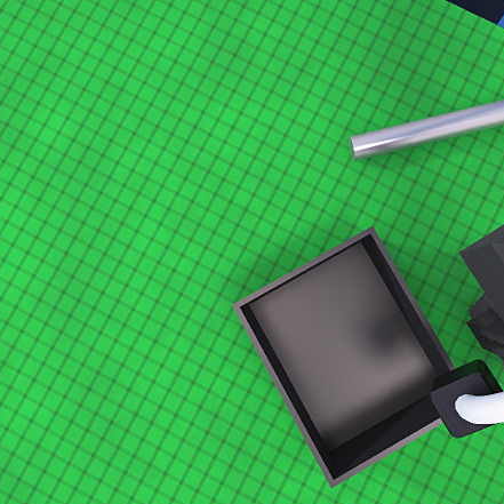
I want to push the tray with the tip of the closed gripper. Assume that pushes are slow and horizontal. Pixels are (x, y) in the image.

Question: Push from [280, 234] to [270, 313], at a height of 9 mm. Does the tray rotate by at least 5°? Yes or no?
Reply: Yes
